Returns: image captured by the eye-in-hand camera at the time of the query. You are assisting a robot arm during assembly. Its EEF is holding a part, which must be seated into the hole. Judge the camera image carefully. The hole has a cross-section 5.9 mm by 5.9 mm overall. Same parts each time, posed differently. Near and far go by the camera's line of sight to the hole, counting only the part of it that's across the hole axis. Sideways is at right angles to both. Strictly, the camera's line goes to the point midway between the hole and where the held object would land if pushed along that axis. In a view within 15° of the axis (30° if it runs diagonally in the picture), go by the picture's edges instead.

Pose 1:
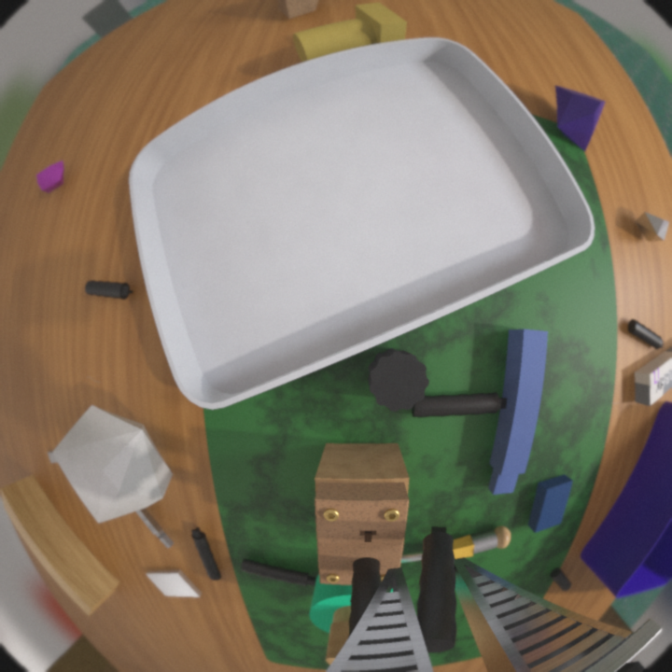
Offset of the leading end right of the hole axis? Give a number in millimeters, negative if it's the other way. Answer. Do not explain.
24

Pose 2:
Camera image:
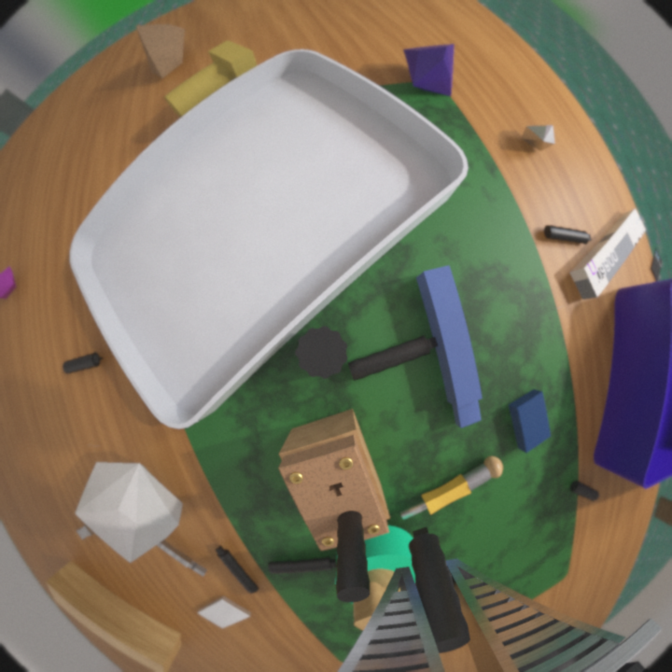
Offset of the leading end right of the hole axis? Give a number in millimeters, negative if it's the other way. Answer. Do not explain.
27

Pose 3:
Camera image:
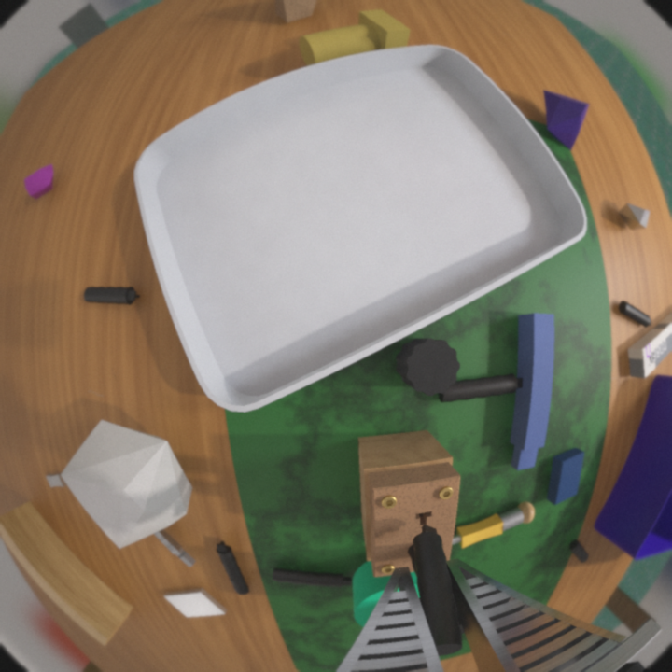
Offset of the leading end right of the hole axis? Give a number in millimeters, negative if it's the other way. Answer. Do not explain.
-1
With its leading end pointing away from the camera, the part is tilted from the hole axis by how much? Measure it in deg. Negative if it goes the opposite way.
-2

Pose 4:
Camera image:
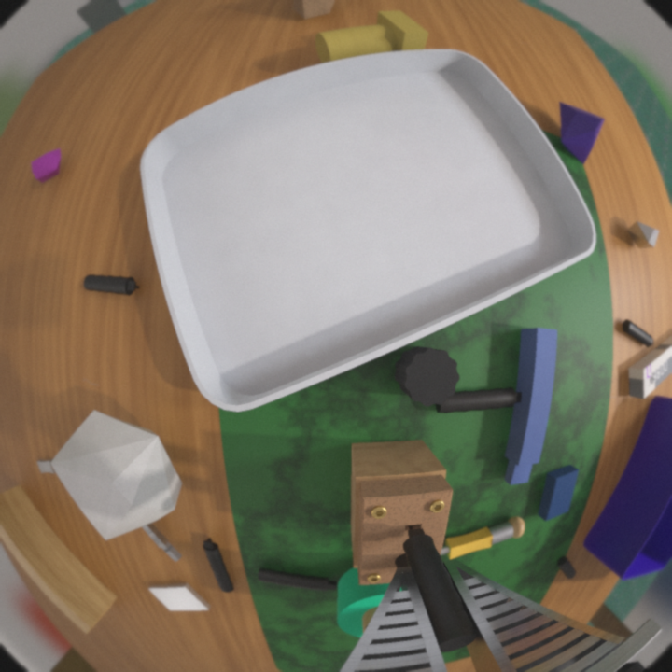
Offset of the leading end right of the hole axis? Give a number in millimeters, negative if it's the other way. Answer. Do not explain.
0
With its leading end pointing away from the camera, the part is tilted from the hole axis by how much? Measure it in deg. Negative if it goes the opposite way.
0

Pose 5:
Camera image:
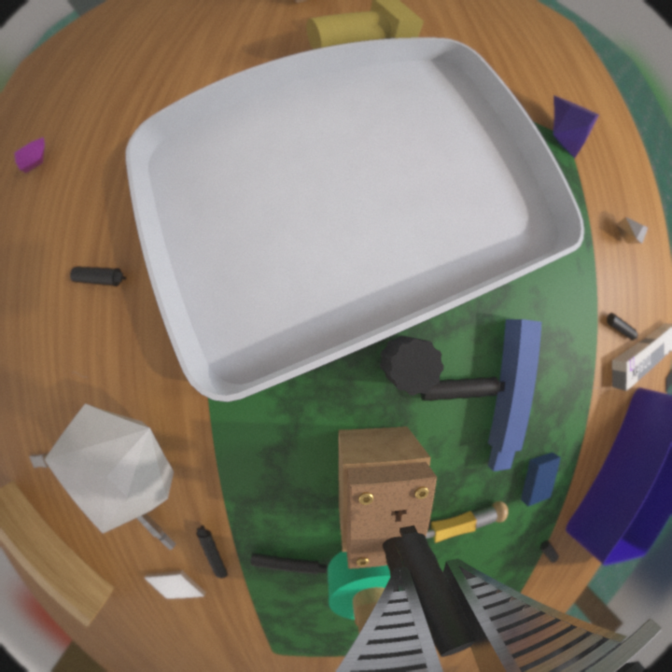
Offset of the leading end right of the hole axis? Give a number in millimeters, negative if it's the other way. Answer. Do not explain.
0
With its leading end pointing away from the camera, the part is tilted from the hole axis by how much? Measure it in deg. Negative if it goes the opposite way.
-7

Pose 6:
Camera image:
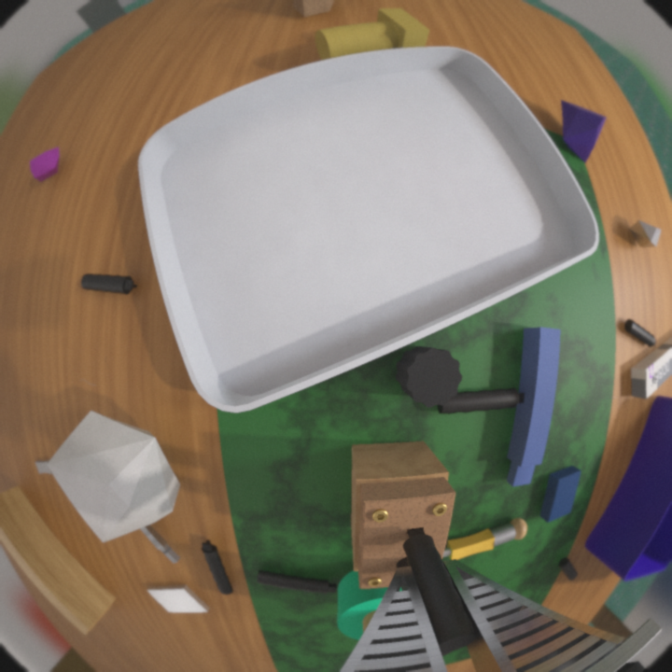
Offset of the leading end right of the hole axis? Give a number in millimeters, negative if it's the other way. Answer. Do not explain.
0
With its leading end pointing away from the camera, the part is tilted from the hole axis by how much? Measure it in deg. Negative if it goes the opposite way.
0
